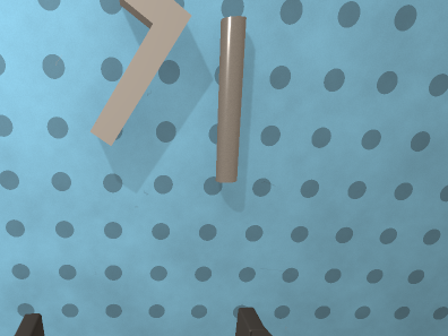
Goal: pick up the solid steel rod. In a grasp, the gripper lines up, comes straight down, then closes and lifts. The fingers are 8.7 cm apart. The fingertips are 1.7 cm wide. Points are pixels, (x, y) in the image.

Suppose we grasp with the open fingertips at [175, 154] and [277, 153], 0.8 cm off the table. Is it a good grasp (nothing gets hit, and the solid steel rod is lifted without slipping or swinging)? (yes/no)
yes
